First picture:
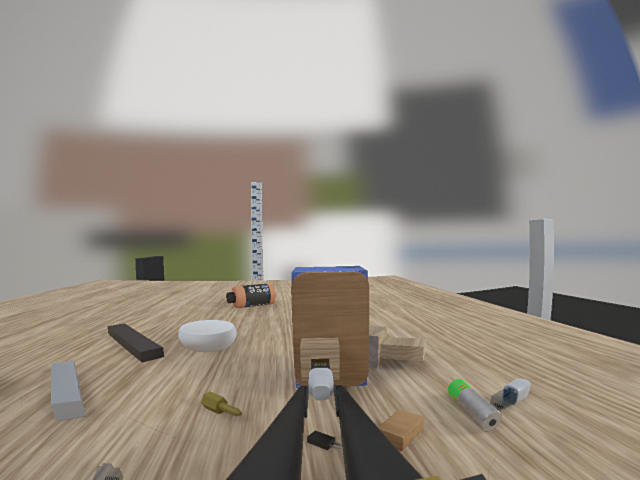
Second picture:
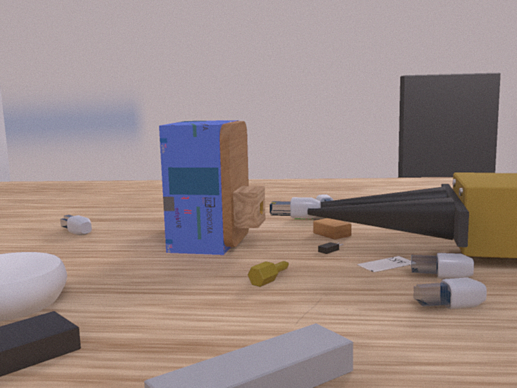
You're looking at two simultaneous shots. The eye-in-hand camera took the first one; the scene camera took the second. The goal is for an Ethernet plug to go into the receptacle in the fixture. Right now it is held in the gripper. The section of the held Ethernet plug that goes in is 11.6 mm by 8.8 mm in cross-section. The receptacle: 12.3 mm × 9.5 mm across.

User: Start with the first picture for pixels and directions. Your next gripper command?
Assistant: It's lined up and straight, so slide it straight in.
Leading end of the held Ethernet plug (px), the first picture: (320, 367)
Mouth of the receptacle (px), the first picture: (320, 363)
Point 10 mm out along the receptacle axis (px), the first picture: (320, 369)
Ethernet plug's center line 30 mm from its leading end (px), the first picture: (321, 389)
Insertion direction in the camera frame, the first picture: [-0.01, 0.00, 1.00]
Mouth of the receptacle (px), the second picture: (261, 206)
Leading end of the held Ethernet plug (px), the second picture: (270, 207)
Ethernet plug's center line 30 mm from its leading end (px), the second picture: (312, 208)
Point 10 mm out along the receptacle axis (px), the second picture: (275, 207)
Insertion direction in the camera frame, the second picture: [-0.98, -0.01, 0.21]
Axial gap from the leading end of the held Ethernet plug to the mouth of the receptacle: 6.7 mm
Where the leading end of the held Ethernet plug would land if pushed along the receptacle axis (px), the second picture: (261, 207)
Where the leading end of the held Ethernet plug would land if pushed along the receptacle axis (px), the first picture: (320, 363)
